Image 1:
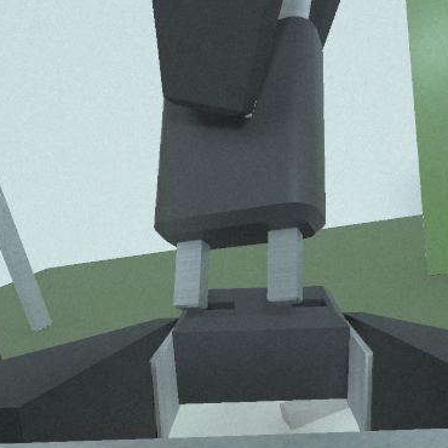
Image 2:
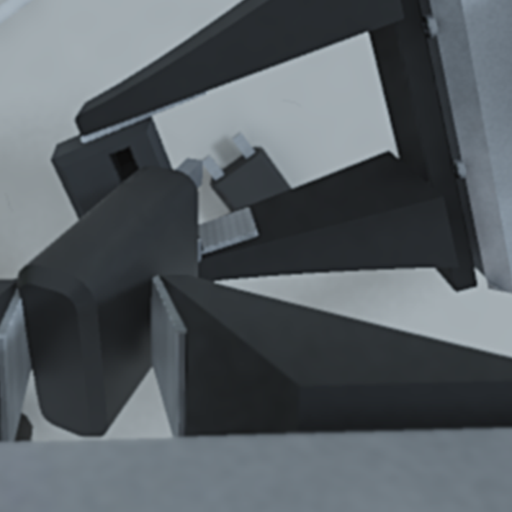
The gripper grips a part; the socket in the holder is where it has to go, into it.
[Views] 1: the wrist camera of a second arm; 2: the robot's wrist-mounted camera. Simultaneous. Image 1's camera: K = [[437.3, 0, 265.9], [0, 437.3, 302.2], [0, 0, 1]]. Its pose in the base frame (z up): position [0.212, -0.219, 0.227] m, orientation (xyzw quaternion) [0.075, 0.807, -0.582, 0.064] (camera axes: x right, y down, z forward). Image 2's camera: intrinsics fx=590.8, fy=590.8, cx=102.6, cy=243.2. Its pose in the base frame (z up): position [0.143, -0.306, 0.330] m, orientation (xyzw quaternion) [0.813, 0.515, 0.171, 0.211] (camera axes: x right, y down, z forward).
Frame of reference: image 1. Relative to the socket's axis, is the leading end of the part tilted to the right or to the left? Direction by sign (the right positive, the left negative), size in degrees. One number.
-3
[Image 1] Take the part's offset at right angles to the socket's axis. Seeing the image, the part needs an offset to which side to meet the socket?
The right
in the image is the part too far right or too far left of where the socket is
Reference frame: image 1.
too far left
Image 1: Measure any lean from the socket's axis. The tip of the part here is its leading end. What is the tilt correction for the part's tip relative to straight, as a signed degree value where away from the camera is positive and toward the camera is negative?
+30°
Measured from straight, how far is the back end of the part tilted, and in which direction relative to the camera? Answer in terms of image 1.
30°, away from the camera
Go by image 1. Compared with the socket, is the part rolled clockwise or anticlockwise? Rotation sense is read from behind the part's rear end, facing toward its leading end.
clockwise
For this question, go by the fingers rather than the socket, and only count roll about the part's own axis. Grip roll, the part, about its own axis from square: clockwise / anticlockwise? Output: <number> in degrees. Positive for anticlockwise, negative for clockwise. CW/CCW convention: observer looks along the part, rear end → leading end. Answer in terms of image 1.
+4
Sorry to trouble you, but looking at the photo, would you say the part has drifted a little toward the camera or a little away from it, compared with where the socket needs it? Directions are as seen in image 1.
toward
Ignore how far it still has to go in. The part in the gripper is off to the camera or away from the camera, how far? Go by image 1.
To the camera, 12 mm.
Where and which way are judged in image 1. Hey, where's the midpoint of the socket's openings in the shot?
(262, 304)
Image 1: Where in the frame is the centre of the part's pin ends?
(235, 305)
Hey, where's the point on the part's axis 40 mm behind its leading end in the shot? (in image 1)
(240, 137)
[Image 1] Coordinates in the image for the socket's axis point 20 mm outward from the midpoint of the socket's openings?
(260, 220)
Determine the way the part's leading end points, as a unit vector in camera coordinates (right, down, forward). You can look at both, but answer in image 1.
[-0.01, 0.98, -0.22]
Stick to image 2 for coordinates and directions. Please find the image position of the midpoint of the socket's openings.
(141, 202)
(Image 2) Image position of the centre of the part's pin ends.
(195, 209)
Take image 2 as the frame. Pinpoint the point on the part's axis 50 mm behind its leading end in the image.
(95, 321)
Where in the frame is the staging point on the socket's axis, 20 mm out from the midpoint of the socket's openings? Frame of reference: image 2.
(144, 231)
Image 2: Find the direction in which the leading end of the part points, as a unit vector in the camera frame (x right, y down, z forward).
[0.50, -0.47, 0.73]
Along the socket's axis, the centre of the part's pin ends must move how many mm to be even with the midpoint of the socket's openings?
4 mm
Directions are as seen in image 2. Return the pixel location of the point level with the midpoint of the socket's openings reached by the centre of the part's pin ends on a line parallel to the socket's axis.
(193, 205)
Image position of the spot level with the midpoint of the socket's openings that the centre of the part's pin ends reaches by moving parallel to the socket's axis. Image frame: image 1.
(236, 322)
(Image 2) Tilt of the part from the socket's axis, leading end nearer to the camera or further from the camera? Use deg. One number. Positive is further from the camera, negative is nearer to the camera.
-1
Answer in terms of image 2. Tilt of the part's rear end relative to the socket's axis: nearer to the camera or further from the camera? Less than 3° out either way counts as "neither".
neither
